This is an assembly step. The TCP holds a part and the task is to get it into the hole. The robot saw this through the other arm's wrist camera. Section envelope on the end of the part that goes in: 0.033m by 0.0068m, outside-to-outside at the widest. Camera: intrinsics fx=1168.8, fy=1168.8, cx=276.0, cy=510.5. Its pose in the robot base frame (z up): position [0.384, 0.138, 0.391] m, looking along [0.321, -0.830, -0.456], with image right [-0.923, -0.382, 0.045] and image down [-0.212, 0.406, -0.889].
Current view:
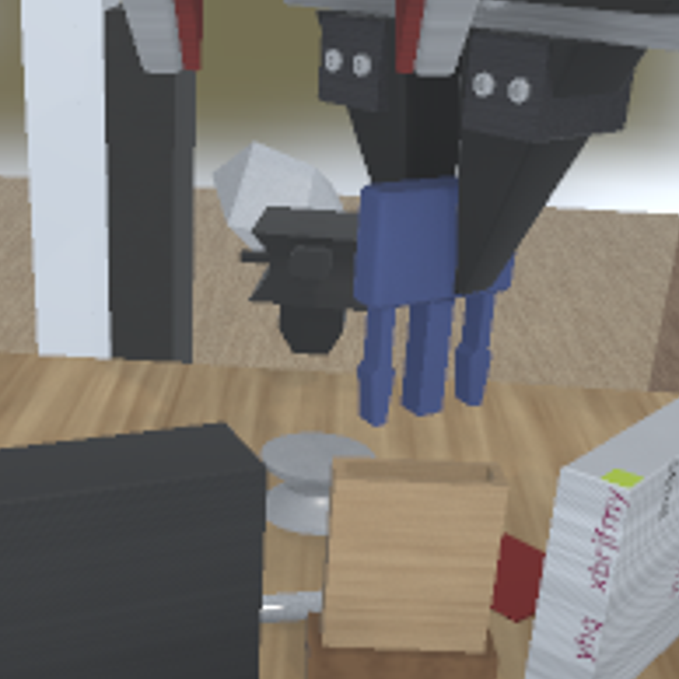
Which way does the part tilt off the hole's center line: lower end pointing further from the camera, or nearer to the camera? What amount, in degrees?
further, 1.5°
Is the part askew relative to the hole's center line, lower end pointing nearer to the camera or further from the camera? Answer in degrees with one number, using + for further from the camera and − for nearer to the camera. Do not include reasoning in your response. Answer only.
1.5
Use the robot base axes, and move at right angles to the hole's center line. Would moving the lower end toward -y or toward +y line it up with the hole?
+y
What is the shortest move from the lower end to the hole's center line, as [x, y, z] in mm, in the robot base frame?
[-3.0, 7.8, 0.0]
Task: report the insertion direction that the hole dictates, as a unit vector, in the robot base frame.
[0.00, 0.00, -1.00]
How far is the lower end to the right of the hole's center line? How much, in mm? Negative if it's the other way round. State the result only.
-1
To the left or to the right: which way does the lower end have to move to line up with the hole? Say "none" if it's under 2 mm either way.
none
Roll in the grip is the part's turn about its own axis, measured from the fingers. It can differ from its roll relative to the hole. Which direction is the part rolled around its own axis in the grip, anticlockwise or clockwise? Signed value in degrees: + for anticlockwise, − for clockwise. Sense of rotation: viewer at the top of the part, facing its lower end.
-13.1
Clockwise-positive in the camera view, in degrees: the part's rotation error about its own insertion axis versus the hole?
-29.3°
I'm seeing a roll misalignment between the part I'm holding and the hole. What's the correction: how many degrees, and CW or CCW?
29.3° CW
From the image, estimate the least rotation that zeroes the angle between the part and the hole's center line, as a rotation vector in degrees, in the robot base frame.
[1, 0, 0]
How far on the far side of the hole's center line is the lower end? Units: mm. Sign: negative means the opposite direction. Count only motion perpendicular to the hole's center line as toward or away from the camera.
8
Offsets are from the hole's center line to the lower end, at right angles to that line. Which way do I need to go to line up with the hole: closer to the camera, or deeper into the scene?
Closer to the camera.
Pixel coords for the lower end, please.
(421, 410)
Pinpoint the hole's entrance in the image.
(418, 470)
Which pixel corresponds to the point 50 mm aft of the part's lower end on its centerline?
(444, 186)
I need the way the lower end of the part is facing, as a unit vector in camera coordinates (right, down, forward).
[-0.04, 0.88, 0.48]
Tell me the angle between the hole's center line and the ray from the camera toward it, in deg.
65.4°
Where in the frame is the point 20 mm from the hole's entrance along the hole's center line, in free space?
(428, 387)
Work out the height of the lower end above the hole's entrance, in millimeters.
11 mm
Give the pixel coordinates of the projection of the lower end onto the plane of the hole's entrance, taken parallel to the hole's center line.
(416, 455)
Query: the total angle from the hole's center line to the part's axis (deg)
1.5°
